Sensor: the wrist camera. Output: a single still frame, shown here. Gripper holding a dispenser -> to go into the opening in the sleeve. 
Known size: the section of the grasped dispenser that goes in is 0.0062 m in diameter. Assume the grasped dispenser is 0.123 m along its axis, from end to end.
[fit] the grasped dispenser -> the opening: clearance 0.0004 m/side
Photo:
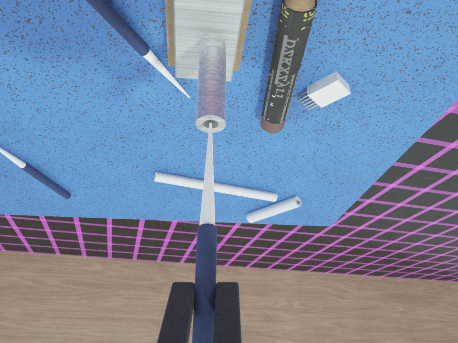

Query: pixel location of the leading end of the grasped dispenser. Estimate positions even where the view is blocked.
[210, 123]

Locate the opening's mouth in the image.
[210, 124]

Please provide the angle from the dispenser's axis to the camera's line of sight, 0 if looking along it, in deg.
54°

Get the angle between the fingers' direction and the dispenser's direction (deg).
46°

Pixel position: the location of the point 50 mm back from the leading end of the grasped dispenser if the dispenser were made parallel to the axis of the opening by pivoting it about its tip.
[207, 228]

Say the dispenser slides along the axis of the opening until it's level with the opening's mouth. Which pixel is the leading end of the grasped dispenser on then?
[210, 120]

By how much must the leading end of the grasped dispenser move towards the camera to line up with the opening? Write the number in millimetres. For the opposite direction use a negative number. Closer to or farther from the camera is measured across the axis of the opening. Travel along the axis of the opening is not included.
-2.7

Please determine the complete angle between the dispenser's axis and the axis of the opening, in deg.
0°
